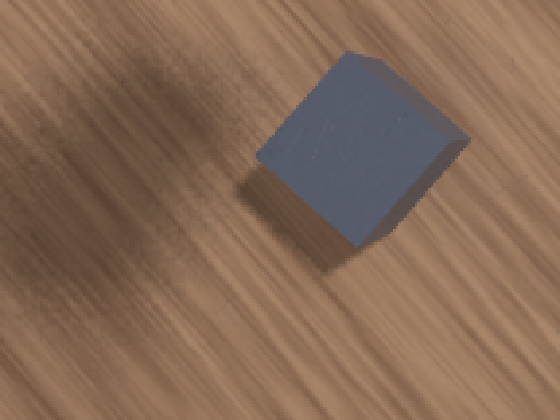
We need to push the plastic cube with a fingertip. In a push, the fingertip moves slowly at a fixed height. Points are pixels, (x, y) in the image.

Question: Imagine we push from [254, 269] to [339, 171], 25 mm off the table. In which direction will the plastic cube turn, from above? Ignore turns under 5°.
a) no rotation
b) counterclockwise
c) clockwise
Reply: a
